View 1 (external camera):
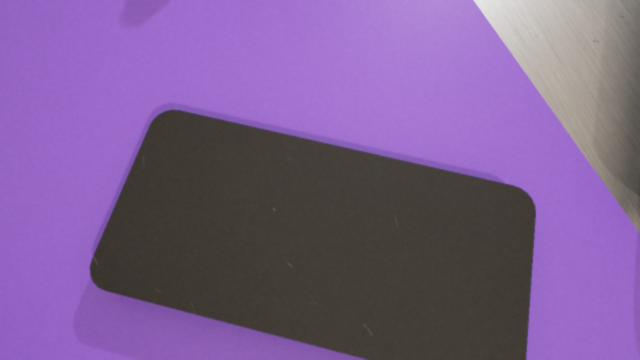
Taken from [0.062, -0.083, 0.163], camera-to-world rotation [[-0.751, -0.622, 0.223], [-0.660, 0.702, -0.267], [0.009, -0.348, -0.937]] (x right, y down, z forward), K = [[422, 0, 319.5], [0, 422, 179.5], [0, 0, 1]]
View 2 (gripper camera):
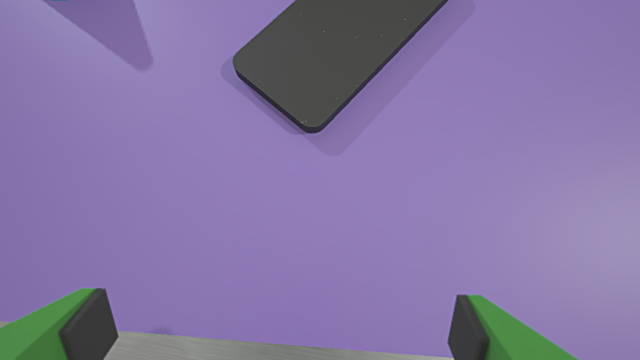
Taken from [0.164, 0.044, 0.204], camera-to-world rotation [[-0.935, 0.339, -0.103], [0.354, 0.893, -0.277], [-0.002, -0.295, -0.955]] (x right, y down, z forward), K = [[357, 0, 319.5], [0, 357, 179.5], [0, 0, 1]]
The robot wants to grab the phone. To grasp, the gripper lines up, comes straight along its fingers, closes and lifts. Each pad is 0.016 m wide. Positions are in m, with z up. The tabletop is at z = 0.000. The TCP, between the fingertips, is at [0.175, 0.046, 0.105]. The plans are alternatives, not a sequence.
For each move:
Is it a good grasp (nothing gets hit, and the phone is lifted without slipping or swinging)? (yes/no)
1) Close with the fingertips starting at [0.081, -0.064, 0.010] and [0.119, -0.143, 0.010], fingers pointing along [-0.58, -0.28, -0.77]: yes
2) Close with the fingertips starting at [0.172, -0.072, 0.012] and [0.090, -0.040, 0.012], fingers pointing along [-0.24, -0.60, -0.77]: no
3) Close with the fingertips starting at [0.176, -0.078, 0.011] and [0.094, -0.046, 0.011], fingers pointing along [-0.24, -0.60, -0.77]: no
